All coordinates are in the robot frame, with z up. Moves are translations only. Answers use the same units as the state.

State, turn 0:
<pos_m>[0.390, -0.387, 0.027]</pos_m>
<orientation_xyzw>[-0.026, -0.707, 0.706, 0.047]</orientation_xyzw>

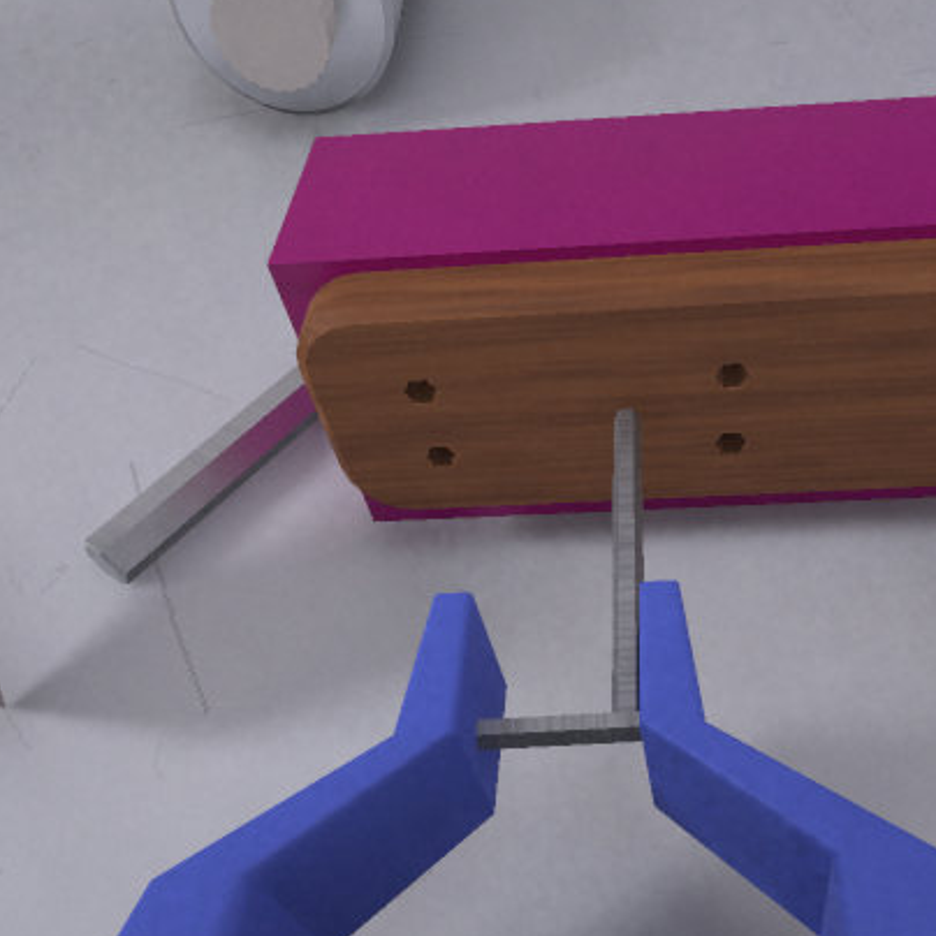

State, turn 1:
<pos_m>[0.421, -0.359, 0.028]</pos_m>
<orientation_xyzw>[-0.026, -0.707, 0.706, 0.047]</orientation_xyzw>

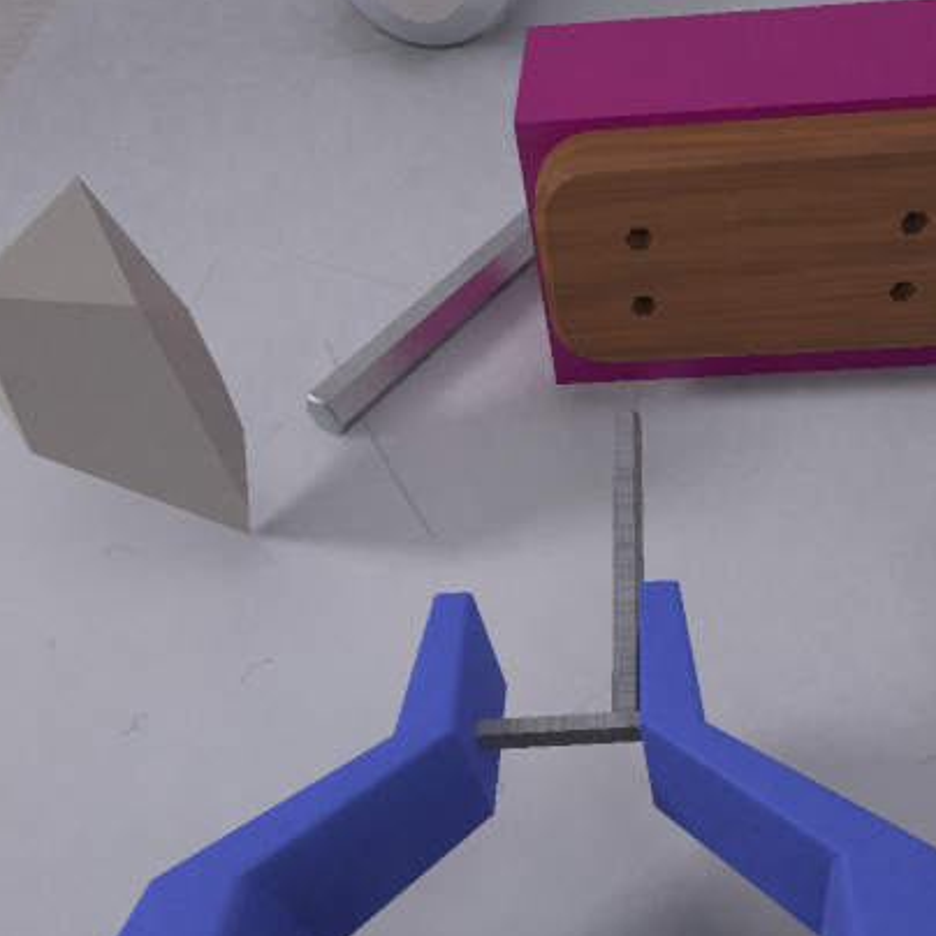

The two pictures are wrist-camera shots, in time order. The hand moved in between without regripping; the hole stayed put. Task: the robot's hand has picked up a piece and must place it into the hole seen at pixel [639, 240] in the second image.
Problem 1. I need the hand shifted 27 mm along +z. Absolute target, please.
[0.421, -0.359, 0.055]
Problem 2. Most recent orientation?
[-0.026, -0.707, 0.706, 0.047]
